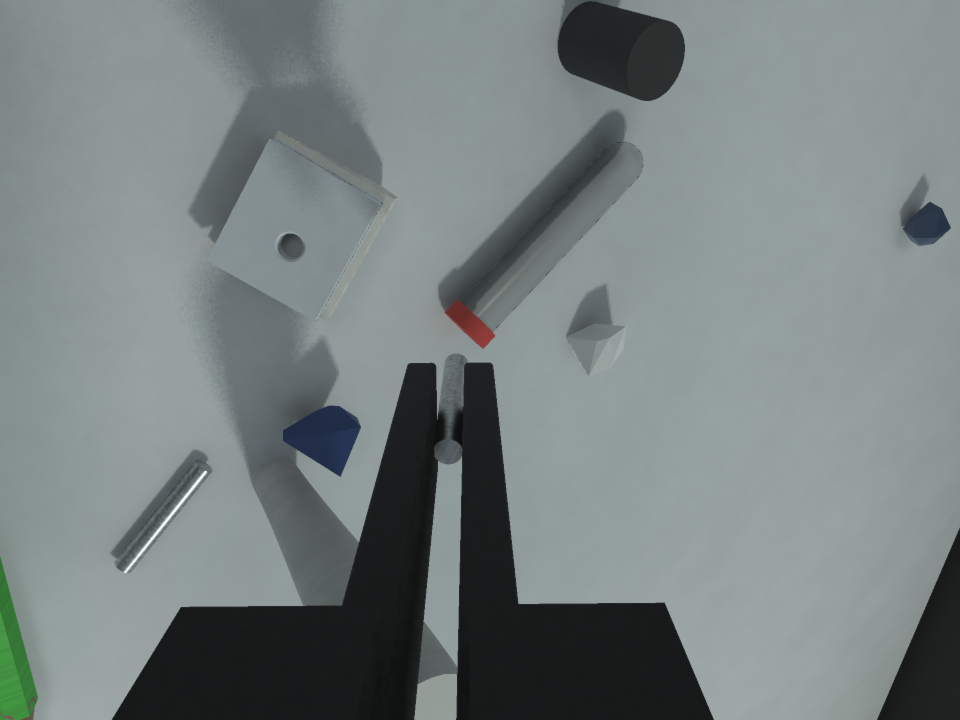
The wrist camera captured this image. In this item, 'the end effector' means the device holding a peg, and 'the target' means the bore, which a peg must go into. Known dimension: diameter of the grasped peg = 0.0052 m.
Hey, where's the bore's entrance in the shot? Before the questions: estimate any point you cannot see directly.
(290, 246)
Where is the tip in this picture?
(456, 364)
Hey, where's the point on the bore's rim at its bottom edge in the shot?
(290, 260)
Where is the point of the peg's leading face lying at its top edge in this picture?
(456, 353)
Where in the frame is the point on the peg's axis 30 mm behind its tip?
(449, 436)
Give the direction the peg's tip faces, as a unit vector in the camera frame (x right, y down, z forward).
[0.01, -0.43, 0.90]
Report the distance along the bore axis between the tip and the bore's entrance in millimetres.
Hard to tell from nearly end-on: roughly 0 to 16 mm. A side view would settle it.
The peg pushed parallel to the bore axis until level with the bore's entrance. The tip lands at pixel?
(456, 354)
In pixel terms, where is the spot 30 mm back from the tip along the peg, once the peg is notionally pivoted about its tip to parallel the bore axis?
(456, 405)
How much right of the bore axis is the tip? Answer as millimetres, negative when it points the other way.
36.1
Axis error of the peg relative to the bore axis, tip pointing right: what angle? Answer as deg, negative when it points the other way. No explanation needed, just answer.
2
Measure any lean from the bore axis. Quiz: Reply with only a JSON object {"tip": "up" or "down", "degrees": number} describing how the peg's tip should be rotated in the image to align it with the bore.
{"tip": "down", "degrees": 12}
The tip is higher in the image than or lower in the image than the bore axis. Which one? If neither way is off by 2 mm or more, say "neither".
lower
